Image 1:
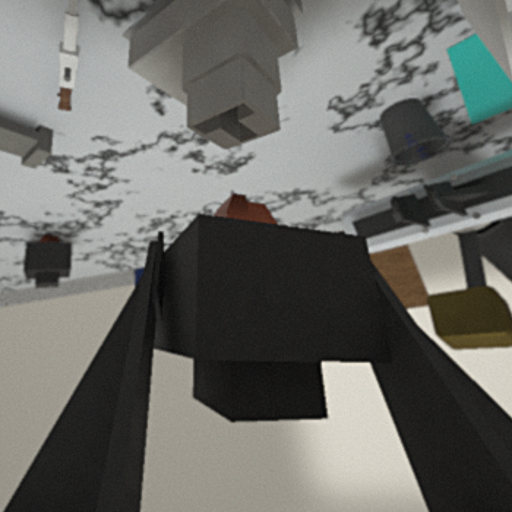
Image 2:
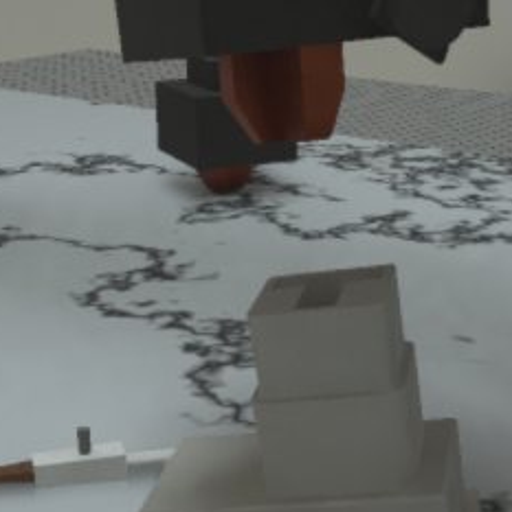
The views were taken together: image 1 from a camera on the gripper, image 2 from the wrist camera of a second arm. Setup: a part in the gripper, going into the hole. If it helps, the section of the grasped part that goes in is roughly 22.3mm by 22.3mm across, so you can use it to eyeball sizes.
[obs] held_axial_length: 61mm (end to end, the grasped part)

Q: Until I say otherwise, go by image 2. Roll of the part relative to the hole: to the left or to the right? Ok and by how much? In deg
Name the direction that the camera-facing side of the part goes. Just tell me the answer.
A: 33 degrees right
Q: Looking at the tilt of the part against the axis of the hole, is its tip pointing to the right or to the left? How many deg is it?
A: 3 degrees left
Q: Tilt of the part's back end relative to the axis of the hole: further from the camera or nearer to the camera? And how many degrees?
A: 5 degrees further
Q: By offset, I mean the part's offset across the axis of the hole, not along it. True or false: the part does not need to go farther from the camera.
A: False
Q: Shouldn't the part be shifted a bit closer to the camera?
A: No
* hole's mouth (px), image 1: (234, 128)
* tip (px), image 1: (243, 203)
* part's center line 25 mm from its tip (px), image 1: (246, 274)
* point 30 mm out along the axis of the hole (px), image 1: (237, 202)
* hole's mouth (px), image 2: (323, 289)
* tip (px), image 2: (302, 139)
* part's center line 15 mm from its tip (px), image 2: (295, 54)
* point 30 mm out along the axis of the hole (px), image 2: (301, 136)
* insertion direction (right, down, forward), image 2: [0.16, 0.88, 0.44]
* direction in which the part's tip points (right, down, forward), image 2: [0.10, 0.93, 0.36]
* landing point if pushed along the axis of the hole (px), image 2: (324, 293)
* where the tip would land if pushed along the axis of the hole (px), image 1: (239, 130)
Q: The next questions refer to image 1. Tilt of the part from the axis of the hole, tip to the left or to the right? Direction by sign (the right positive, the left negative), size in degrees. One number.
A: 1
